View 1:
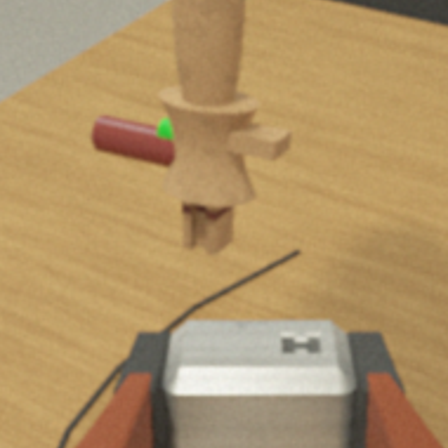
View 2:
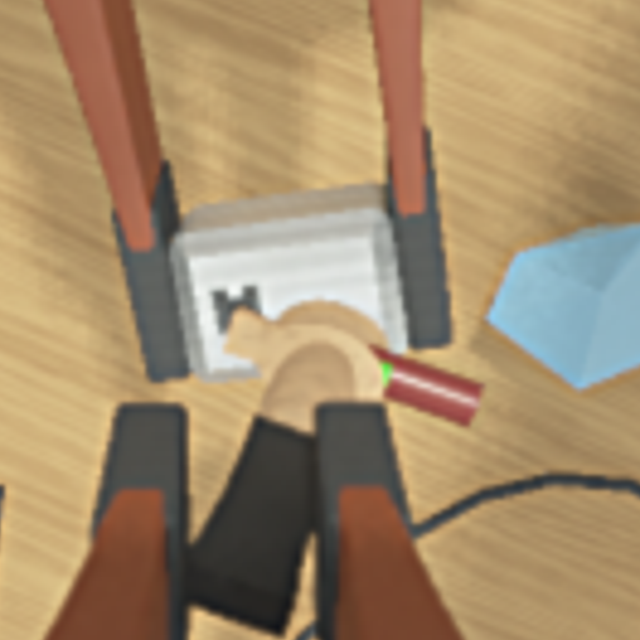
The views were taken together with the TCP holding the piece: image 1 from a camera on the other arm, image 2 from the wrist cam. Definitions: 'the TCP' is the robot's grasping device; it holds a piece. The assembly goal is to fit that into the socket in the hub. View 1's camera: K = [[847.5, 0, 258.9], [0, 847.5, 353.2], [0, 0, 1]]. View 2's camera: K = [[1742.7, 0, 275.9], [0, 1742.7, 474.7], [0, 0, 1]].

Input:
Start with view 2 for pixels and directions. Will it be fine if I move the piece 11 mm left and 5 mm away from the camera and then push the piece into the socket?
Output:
Not yet. Tilt the piece's back end 4° right and 4° away from the camera, pivoting on its tip. Roll it 26° counterclockwise, as seen from its back end. Then make that move, and guide it straight in.
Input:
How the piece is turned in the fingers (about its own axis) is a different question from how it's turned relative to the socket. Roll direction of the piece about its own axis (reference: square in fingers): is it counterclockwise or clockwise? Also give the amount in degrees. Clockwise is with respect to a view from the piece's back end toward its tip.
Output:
Can't tell exactly from this view: somewhere between 35° clockwise and 6° clockwise. A closer look or another angle would help.
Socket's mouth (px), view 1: (301, 343)
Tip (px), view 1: (208, 244)
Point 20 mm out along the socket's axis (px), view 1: (305, 203)
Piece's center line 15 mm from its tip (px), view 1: (208, 129)
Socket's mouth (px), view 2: (237, 310)
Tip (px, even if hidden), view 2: (338, 327)
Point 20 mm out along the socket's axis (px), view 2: (219, 366)
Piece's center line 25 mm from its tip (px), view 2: (314, 389)
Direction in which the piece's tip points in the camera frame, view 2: [0.12, -0.30, 0.95]
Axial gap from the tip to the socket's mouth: 15 mm
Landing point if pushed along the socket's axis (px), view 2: (343, 288)
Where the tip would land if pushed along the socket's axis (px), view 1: (211, 346)
